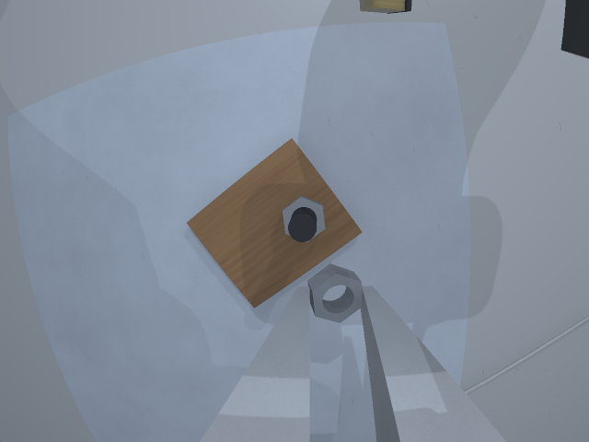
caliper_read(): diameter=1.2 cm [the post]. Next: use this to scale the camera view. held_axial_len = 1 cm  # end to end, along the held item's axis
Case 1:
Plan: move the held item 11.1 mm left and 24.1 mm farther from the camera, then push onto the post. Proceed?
No. That move goes the wrong way. Tilt the held item's back end 11° left and 7° closer to the camera, pivoting on its leading end. Move the held item 11.1 mm left and 24.1 mm closer to the camera. Then slide it straight on.
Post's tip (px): (302, 228)
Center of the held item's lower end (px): (331, 287)
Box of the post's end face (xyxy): [288, 214, 316, 242]
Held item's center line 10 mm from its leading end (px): (338, 299)

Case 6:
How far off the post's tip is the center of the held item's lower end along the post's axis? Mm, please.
Unclear when looking along the axis: probably 0 to 11 mm. A look from the side would settle it.
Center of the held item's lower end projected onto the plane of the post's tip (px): (331, 283)
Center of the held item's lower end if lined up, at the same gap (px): (301, 230)
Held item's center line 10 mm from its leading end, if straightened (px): (333, 296)
